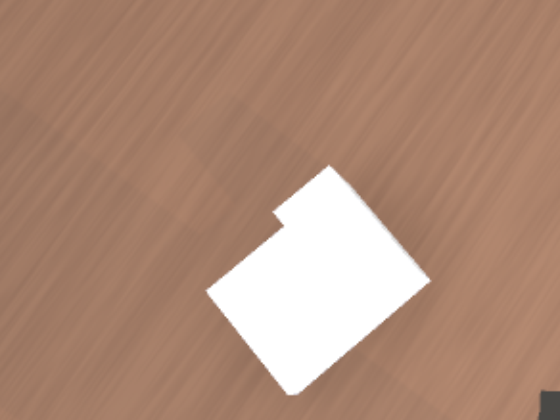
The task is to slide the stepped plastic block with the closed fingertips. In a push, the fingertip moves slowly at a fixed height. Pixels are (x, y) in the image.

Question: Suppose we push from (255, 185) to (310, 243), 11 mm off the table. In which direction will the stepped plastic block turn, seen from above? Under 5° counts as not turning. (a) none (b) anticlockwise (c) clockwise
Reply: a
